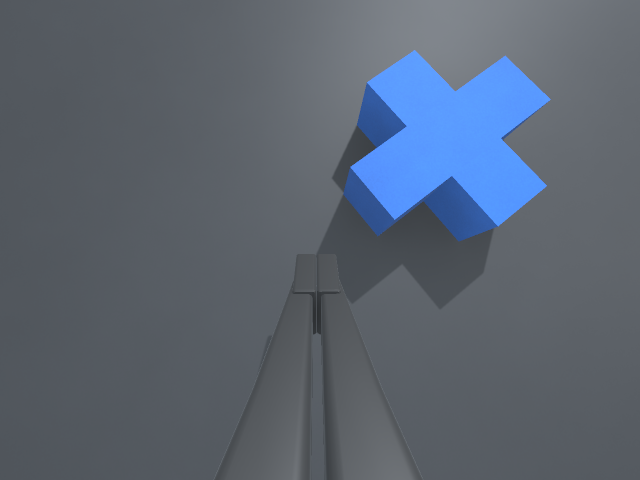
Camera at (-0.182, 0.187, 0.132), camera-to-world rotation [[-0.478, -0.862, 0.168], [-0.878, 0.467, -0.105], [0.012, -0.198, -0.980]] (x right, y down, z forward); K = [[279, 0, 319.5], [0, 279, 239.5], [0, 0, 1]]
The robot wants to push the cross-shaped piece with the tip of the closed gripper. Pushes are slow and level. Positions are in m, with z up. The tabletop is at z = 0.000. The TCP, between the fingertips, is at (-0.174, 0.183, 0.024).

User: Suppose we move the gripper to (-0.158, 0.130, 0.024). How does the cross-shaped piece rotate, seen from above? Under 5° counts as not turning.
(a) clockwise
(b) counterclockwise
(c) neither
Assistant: c
